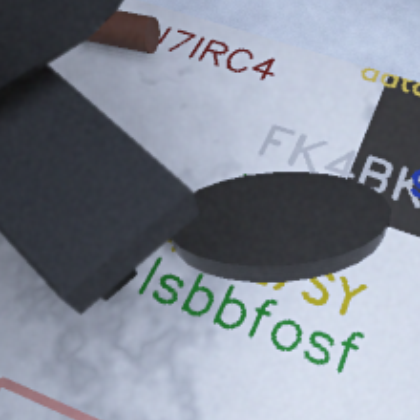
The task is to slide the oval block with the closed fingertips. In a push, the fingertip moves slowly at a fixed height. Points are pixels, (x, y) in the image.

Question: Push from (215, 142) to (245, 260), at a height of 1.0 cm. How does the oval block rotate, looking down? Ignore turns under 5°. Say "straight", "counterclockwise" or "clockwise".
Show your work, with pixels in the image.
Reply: In the image, it goes mostly down.
The center of mass is at (279, 226).
The push's line passes left of the center of mass.
Pushing down, left of the center of mass, turns it counterclockwise.
Answer: counterclockwise
